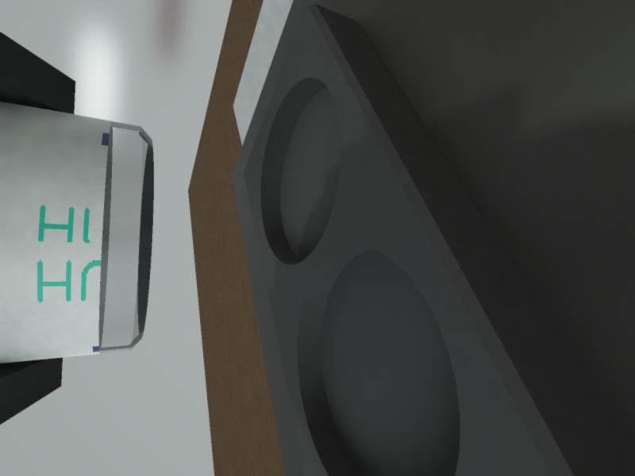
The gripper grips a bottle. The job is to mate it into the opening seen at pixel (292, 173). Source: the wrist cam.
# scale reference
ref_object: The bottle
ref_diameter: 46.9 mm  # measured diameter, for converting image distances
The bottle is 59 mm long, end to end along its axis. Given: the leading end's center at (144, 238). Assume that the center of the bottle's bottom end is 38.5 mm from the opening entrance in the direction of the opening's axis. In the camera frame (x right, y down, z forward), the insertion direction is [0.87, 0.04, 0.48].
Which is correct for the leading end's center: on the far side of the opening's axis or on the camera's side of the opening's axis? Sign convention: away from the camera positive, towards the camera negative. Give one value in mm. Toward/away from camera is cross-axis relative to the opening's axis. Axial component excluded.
-10.6
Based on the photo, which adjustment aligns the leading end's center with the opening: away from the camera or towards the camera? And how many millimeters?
Away, 10.6 mm
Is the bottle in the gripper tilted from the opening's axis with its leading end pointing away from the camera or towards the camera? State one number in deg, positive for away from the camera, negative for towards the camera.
0
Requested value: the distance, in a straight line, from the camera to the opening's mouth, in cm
10.7 cm
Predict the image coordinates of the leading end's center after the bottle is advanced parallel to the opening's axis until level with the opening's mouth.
(302, 244)
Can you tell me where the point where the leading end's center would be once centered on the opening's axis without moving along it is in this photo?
(146, 152)
